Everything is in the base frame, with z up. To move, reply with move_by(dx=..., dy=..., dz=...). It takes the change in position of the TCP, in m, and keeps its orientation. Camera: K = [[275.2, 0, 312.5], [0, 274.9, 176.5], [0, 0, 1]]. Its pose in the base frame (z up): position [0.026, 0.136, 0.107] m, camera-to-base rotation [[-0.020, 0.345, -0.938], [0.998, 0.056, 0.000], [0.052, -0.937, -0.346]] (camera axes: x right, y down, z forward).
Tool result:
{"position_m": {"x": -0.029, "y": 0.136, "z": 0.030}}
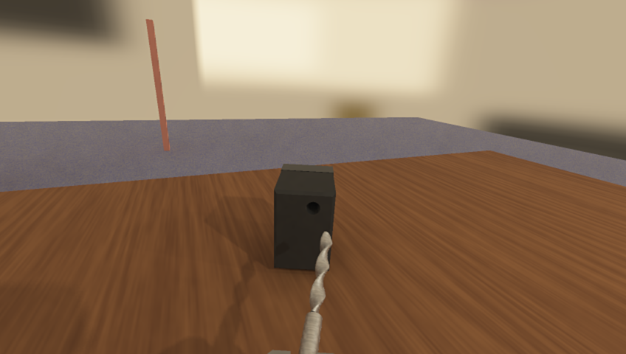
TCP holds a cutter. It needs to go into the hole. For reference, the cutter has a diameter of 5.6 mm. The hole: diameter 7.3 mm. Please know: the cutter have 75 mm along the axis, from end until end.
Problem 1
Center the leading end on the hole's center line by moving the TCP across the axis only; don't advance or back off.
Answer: move_by(dx=0.000, dy=-0.007, dz=0.005)
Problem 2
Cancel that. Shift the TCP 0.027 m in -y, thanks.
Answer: move_by(dx=0.000, dy=-0.027, dz=0.000)
